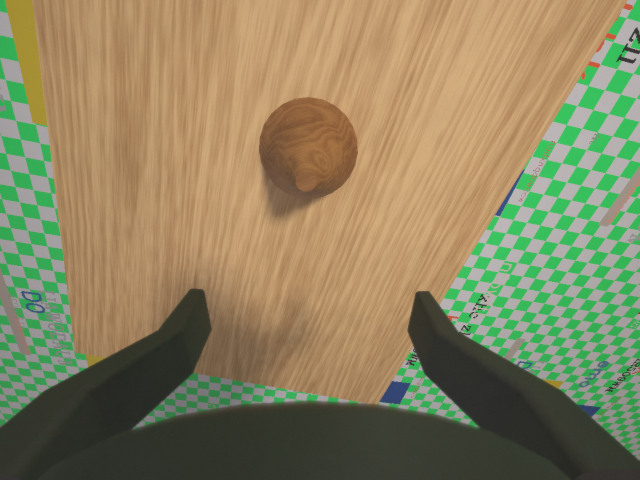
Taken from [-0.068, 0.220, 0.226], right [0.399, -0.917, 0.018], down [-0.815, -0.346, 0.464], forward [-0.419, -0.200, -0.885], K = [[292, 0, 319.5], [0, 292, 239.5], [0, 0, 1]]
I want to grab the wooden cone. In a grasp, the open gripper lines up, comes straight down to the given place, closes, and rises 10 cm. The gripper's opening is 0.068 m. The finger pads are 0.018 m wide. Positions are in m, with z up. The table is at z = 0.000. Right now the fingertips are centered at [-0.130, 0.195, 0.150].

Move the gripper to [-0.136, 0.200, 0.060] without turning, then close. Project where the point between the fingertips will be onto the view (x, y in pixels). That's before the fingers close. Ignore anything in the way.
[300, 216]

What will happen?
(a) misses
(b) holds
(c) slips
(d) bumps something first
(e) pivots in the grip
a
